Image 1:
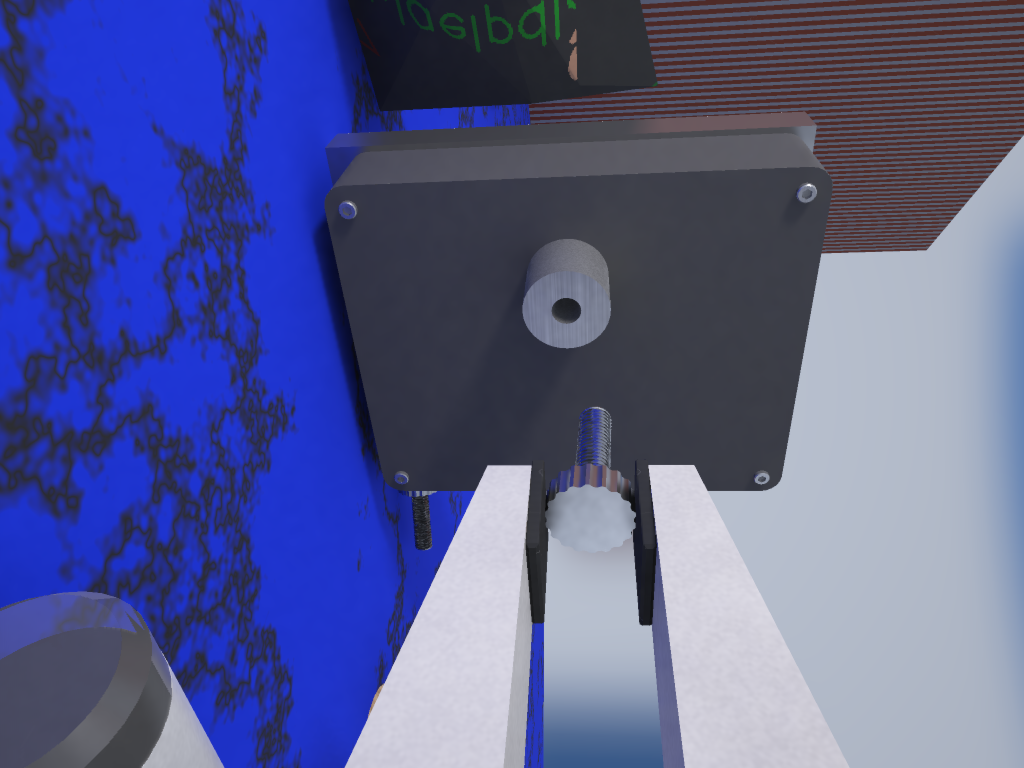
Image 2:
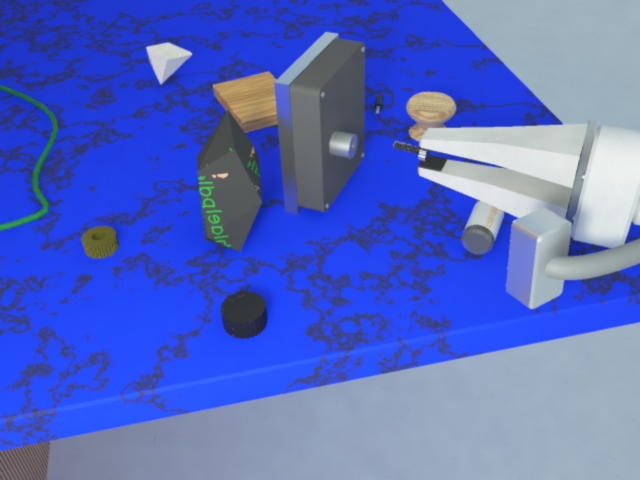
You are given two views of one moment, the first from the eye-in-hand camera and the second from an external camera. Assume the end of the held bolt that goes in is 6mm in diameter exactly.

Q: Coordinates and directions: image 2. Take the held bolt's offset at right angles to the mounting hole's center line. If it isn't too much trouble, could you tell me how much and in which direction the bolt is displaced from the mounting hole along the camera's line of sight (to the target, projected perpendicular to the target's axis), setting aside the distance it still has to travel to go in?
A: 1.0 mm away from the camera
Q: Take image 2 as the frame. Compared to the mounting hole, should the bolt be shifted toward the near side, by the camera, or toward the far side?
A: Toward the near side, 1.0 mm.
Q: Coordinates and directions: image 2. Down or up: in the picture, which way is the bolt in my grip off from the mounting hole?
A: up
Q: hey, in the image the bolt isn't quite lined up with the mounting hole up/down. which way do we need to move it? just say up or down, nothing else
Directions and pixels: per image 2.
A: down
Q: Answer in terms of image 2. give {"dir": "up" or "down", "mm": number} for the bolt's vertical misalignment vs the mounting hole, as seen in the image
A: {"dir": "up", "mm": 7.5}
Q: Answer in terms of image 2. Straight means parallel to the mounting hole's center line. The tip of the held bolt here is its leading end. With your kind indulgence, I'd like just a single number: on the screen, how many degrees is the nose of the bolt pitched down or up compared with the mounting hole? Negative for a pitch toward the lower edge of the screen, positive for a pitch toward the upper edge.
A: +3°
